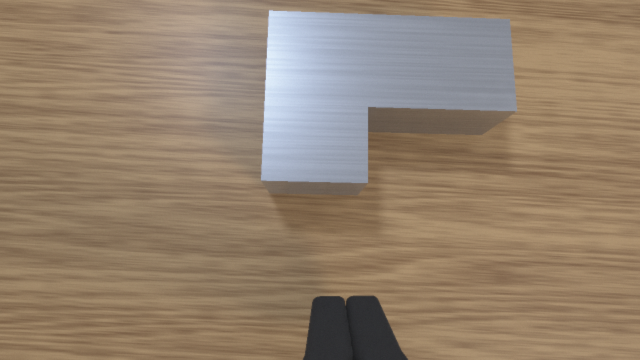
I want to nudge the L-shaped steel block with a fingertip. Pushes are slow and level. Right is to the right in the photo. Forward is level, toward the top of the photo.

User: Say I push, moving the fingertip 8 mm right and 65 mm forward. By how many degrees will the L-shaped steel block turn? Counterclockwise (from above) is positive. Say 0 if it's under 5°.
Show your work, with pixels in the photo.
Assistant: The push goes from [344, 328] to [366, 105].
In the photo, it goes mostly up.
The center of mass is at [368, 94]. Projected to the push's height, it's at [370, 89].
The push's line passes through the center of mass.
Pushing up, through the center of mass, slides it with almost no turn.
Answer: 0

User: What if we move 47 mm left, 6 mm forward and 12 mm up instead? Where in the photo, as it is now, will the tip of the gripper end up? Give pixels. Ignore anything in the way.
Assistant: [158, 315]
